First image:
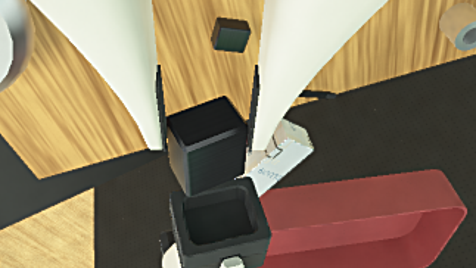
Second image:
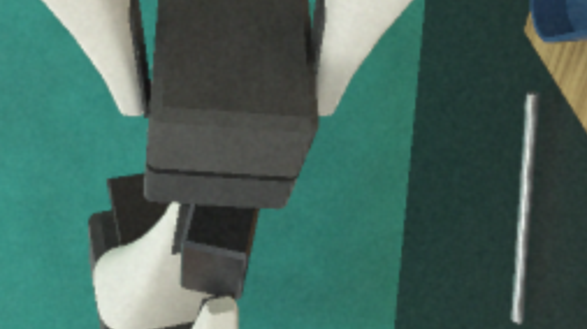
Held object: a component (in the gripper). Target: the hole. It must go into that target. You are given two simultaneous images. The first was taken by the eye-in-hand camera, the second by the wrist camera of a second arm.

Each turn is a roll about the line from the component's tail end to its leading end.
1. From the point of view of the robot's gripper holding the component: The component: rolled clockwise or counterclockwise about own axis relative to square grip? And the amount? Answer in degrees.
counterclockwise, 26°
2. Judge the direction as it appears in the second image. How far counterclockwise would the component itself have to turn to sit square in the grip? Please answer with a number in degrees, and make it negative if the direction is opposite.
26
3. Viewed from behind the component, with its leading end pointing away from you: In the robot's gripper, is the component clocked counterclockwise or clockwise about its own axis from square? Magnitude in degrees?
counterclockwise, 26°
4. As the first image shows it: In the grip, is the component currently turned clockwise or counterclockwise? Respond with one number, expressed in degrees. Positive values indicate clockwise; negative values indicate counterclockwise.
-26
